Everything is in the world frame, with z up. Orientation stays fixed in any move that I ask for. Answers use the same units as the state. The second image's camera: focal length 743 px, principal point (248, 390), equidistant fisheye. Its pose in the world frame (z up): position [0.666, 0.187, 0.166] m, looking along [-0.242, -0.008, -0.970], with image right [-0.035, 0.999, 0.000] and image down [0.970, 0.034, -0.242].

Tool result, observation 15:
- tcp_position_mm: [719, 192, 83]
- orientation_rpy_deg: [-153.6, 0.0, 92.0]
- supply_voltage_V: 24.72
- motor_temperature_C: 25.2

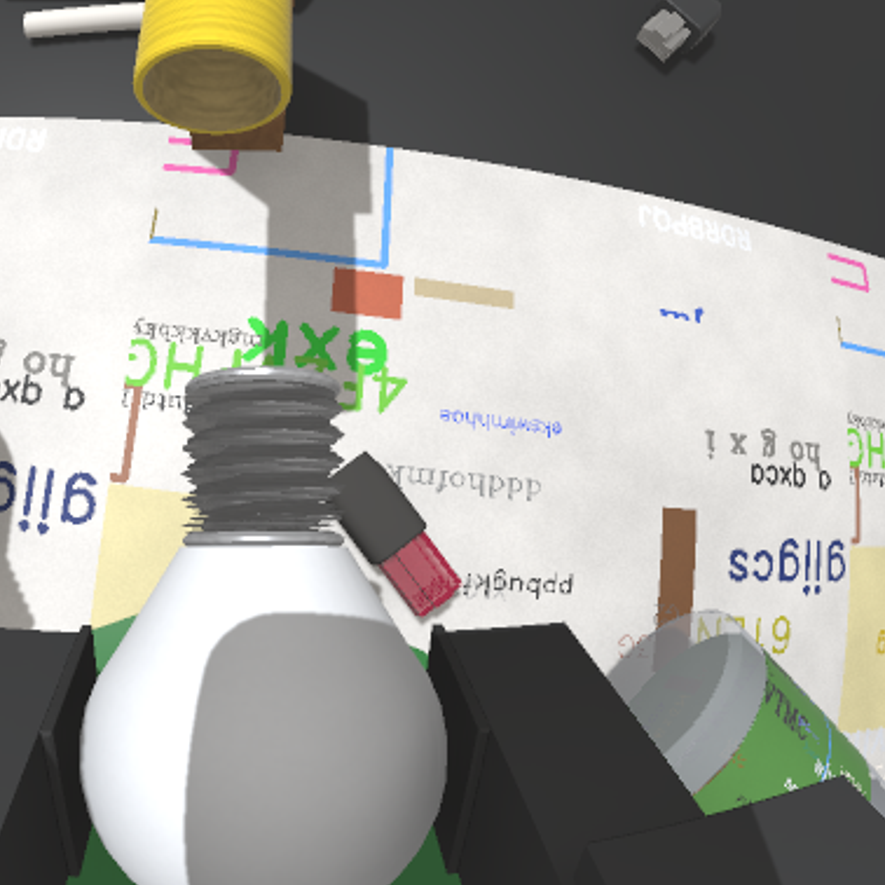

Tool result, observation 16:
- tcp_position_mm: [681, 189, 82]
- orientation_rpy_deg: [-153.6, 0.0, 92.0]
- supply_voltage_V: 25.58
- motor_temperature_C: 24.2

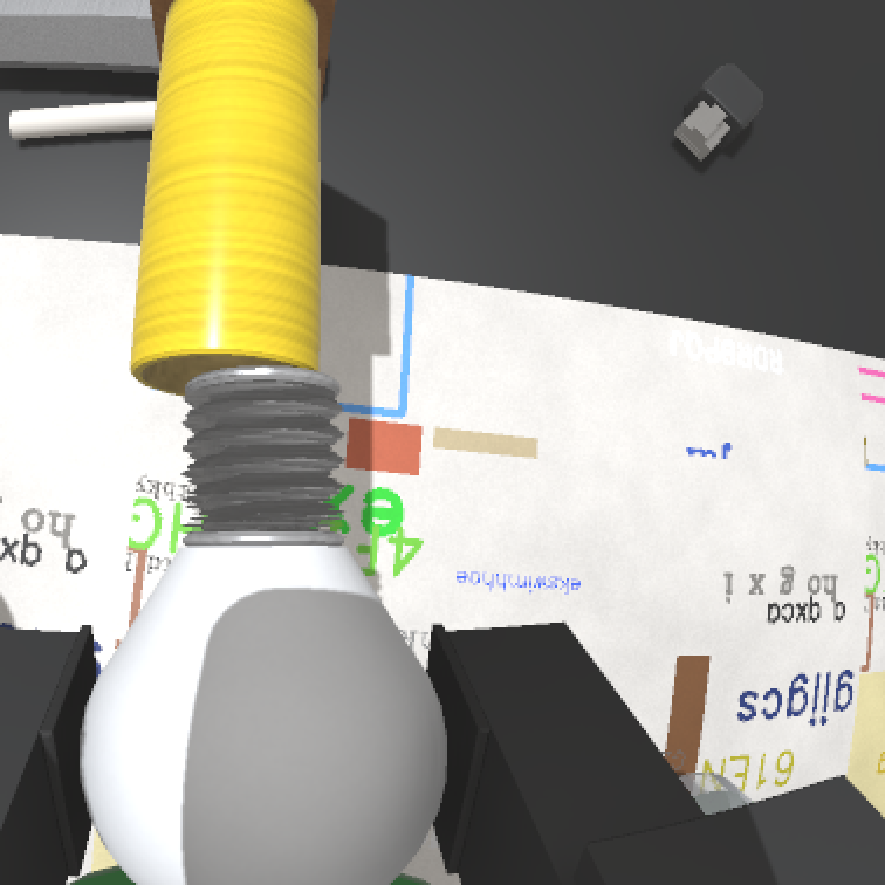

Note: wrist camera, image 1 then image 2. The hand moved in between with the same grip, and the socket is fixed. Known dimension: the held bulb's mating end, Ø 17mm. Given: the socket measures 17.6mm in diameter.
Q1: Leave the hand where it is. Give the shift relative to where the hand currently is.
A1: [0, 0, 0]

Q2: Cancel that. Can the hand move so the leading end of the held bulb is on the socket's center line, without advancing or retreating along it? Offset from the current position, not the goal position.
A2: [0, -4, 0]
